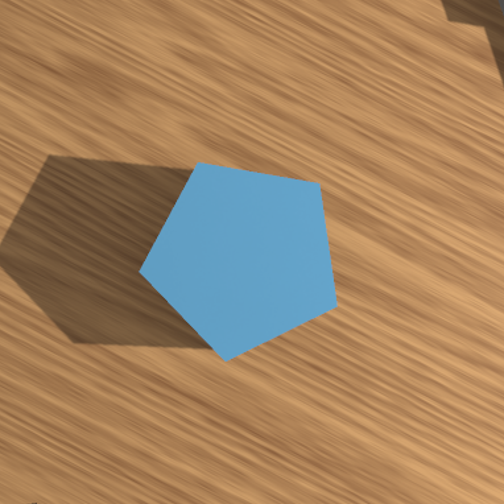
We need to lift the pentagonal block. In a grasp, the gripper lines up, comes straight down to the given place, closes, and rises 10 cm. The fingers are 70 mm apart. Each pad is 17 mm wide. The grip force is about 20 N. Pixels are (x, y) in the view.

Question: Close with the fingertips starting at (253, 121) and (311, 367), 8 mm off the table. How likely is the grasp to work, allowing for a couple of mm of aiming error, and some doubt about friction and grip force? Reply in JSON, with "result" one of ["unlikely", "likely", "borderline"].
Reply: {"result": "likely"}
